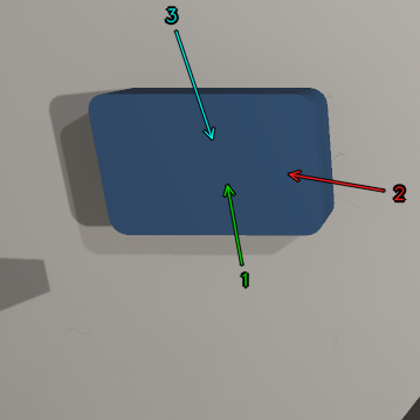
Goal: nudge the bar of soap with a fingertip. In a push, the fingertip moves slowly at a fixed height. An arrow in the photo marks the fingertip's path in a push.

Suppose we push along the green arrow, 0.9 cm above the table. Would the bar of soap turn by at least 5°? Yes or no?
No
